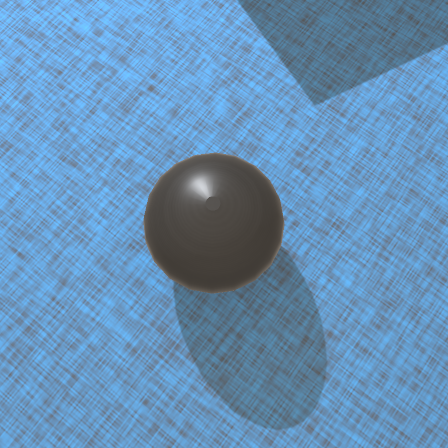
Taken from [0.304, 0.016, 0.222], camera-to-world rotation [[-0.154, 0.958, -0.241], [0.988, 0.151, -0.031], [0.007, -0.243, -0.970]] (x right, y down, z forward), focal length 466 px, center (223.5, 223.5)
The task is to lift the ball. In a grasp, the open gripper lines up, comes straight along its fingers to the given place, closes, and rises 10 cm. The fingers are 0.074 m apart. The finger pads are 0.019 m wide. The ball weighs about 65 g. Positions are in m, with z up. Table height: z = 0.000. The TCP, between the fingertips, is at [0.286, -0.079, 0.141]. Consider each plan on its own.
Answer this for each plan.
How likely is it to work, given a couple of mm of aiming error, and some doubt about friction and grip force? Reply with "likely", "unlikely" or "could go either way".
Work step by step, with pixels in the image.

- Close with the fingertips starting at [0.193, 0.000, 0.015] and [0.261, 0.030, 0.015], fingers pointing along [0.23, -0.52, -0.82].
Open fingertips: [223, 103] and [265, 247]
Their height above the table: 0.015 m
Way in: a finger hits the ball at [281, 234].
Answer: unlikely

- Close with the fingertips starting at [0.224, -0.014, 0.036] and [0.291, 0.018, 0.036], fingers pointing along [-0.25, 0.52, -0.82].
Open fingertips: [179, 139] and [230, 306]
Their height above the table: 0.036 m
Way in: clear.
The fingers overlap it by 0.022 m from their tips.
Width at the pads: 0.056 m
Once gripped, the pads press on it about 15° from head-on.
Weight: about 65 g
Center of mass: [214, 223]
The pads can hold that.
Answer: likely

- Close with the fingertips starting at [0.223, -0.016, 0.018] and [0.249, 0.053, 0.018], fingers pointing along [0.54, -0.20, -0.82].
Open fingertips: [178, 153] and [320, 229]
Their height above the table: 0.018 m
Way in: clear.
The fingers overlap it by 0.020 m from their tips.
They meet a corner or a slope.
That's too steep for friction to hold.
Answer: unlikely

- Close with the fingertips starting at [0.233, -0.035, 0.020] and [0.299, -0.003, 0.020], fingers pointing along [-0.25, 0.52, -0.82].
Open fingertips: [134, 164] and [178, 321]
Their height above the table: 0.020 m
Way in: clear.
The fingers overlap it by 0.017 m from their tips.
They meet a corner or a slope.
That's too steep for friction to hold.
Answer: unlikely

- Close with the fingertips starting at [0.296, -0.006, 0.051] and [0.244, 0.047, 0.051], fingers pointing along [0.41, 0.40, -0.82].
Open fingertips: [163, 307] and [324, 194]
Their height above the table: 0.051 m
Way in: clear.
The fingers overlap it by 0.016 m from their tips.
They meet a corner or a slope.
That's too steep for friction to hold.
Answer: unlikely

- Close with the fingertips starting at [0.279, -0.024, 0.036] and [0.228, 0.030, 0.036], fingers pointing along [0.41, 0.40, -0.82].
Open fingertips: [132, 261] and [279, 161]
Their height above the table: 0.036 m
Way in: clear.
The fingers overlap it by 0.021 m from their tips.
Width at the pads: 0.055 m
Once gripped, the pads press on it about 15° from head-on.
Weight: about 65 g
Center of mass: [214, 223]
The pads can hold that.
Answer: likely

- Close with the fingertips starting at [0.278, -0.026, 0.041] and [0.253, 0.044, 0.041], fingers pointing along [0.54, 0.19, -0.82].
Open fingertips: [125, 255] and [308, 221]
Their height above the table: 0.041 m
Way in: clear.
The fingers overlap it by 0.025 m from their tips.
Width at the pads: 0.056 m
Once gripped, the pads press on it about 10° from head-on.
Weight: about 65 g
Center of mass: [214, 223]
The pads can hold that.
Answer: likely

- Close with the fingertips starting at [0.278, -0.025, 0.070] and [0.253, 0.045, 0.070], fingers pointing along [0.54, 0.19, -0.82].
Open fingertips: [111, 239] and [327, 200]
Their height above the table: 0.070 m
Way in: clear.
Between the pads: nothing. They close 0.008 m short of it.
Answer: unlikely
